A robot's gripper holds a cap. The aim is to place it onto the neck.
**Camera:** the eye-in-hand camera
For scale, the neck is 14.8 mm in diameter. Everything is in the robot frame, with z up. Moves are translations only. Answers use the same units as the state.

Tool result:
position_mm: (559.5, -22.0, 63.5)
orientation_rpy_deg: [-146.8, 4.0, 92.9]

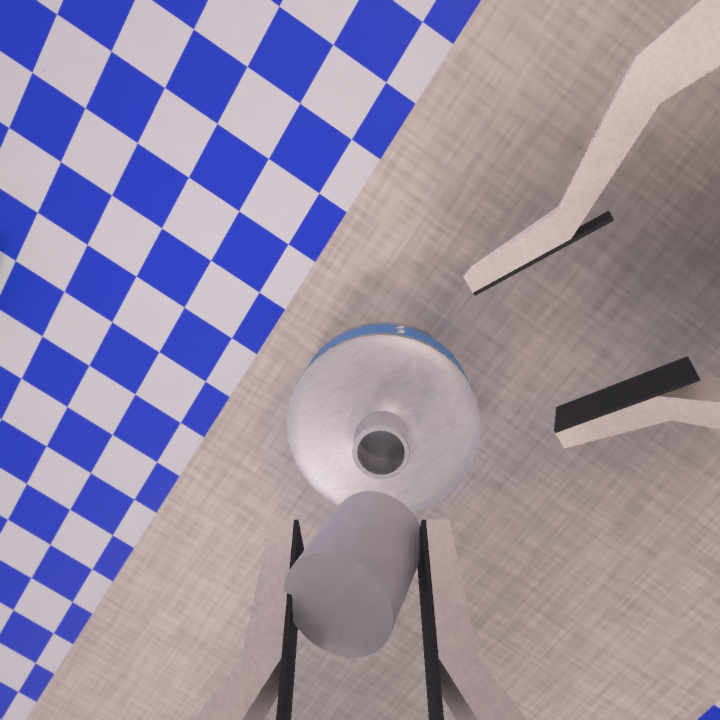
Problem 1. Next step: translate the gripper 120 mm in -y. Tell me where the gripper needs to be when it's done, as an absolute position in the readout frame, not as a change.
(559.5, -142.0, 63.5)
